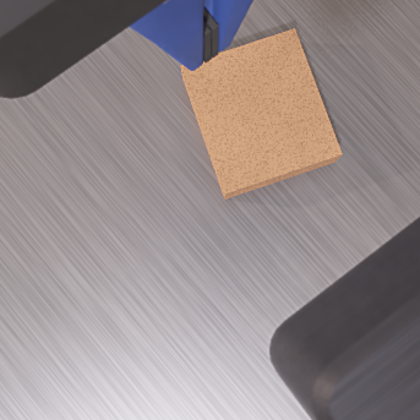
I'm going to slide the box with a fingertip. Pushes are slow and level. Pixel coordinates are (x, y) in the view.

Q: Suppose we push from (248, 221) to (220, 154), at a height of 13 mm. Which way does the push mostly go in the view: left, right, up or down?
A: up

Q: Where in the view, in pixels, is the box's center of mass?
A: (259, 114)

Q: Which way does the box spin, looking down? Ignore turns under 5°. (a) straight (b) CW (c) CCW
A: b
